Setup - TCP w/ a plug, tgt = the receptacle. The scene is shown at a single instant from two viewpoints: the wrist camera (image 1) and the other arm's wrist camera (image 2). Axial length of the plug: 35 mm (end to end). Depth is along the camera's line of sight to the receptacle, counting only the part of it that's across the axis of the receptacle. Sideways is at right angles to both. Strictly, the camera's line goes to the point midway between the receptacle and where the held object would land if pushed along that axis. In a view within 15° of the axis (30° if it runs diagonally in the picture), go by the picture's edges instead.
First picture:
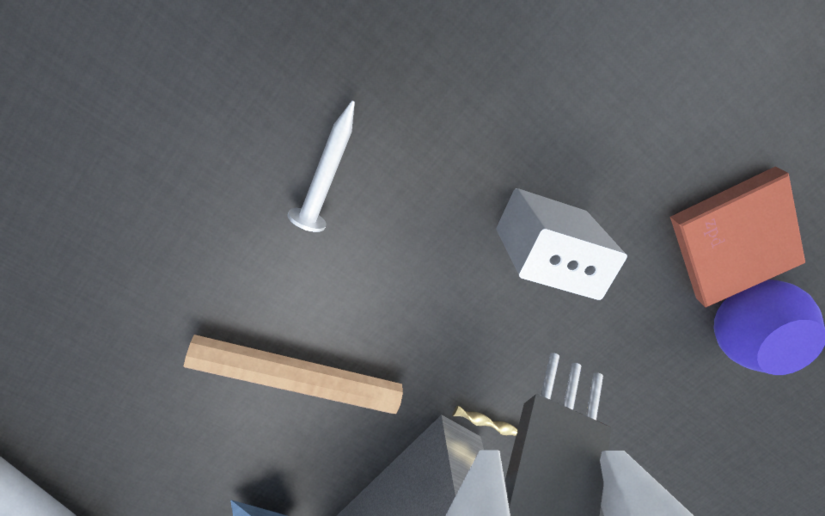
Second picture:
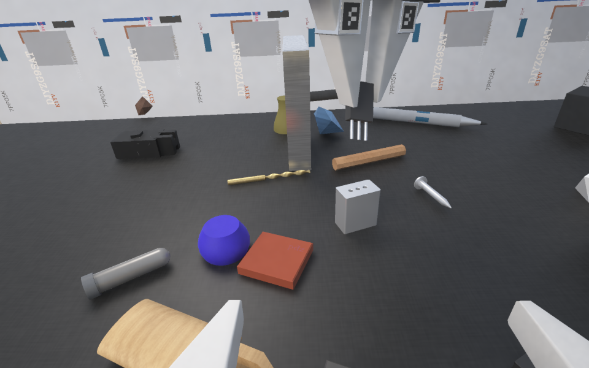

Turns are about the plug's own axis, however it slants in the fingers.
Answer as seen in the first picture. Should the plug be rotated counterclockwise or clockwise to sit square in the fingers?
Counterclockwise

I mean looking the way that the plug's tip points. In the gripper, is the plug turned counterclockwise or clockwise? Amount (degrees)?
Clockwise, 15°

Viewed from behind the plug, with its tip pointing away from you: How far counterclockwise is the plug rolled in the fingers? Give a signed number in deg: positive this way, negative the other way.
-15
